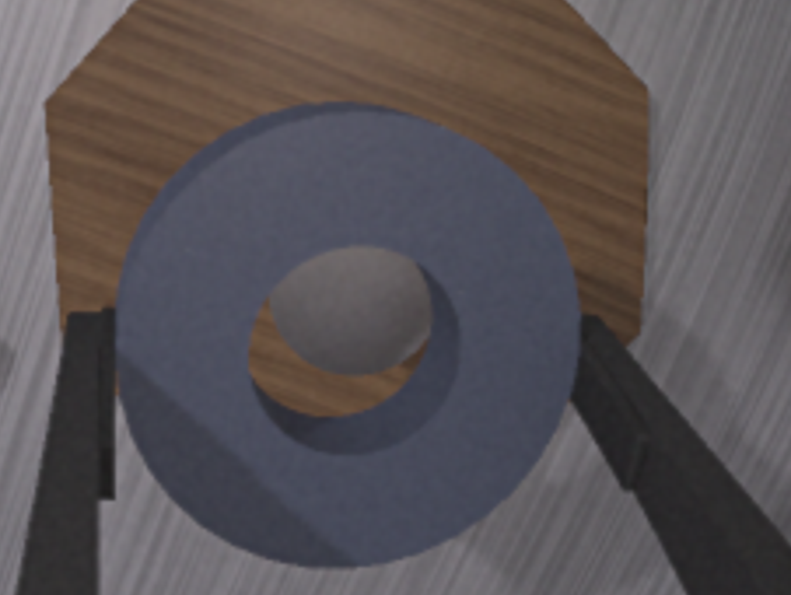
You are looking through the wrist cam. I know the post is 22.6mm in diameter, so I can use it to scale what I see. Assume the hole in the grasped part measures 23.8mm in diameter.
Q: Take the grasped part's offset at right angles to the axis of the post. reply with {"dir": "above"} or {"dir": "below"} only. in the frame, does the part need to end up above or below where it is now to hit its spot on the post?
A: {"dir": "above"}
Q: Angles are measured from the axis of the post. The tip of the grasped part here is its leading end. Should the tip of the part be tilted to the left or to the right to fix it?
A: The tip should be tilted to the right.
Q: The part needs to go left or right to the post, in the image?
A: Right
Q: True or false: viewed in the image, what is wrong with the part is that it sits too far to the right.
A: False
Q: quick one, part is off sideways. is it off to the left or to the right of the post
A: to the left
